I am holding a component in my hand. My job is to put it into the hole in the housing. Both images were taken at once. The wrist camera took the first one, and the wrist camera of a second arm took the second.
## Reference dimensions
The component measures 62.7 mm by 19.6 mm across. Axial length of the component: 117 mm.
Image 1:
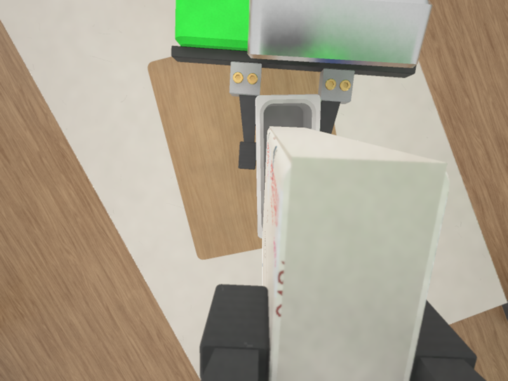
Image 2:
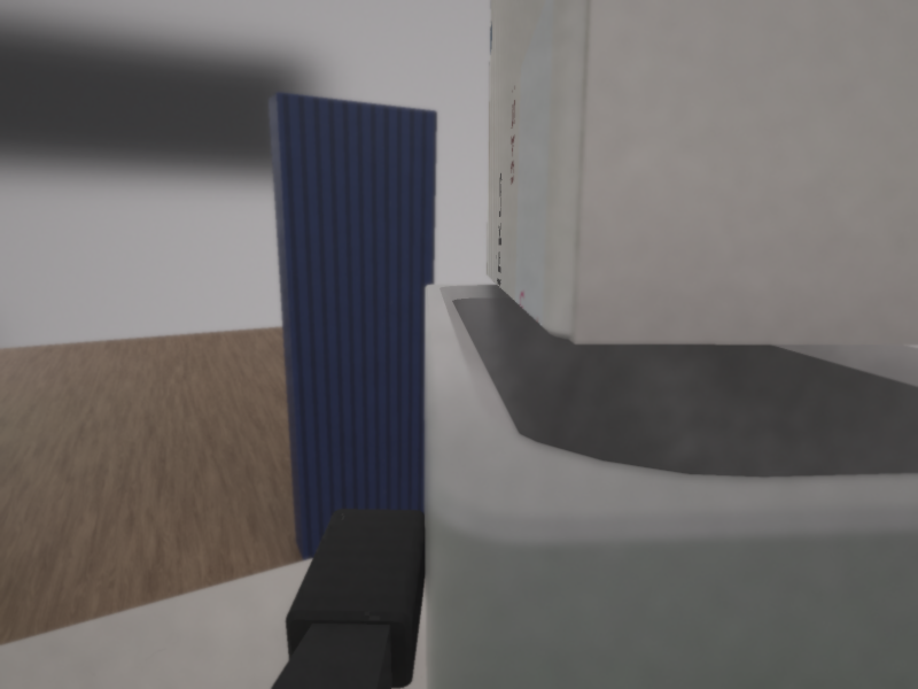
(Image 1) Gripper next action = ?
Roll the component 3° anticlockwise, as seen from its back end. Move the component 1.9 mm to the right and 9.1 mm toward the top of the picture. Then slide it straight in.
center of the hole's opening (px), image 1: (287, 171)
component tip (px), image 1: (283, 188)
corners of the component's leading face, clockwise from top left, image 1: (267, 126), (307, 127), (297, 245), (262, 243)
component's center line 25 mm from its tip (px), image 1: (287, 201)
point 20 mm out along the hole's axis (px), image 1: (290, 178)
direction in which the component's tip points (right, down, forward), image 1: [0.02, -0.25, 0.97]
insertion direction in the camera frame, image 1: [0.02, -0.25, 0.97]
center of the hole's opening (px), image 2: (599, 312)
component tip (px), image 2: (592, 292)
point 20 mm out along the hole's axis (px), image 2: (613, 76)
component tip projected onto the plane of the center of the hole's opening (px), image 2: (591, 302)
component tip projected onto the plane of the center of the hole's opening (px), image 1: (283, 188)
